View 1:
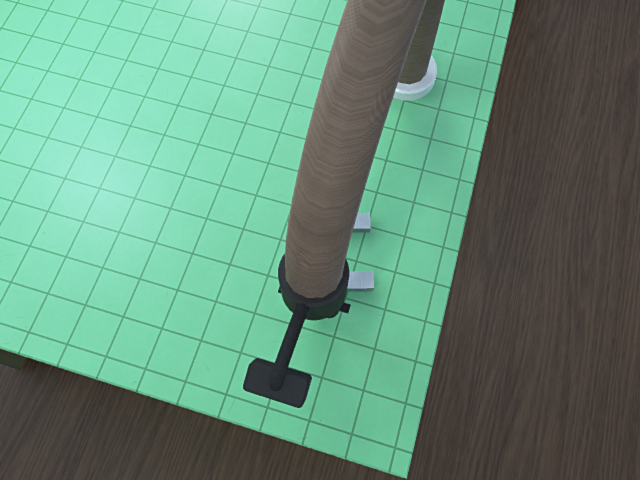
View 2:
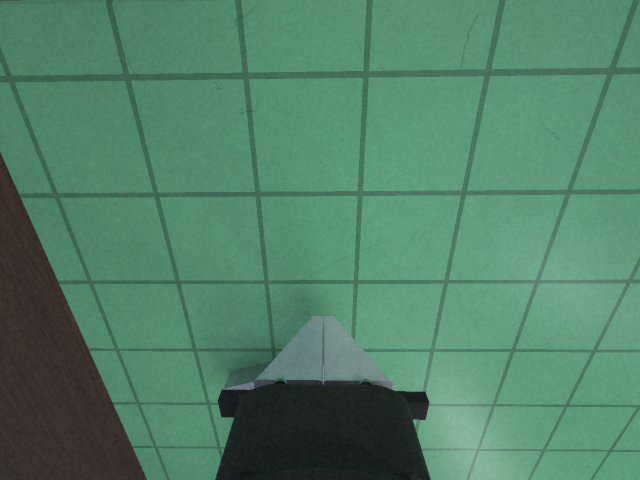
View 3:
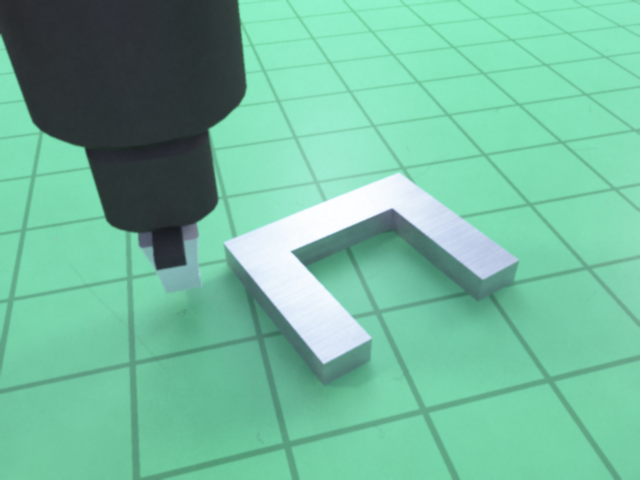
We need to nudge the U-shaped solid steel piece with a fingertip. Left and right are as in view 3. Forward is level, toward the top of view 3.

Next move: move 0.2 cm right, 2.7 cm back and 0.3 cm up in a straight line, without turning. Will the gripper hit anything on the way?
No.
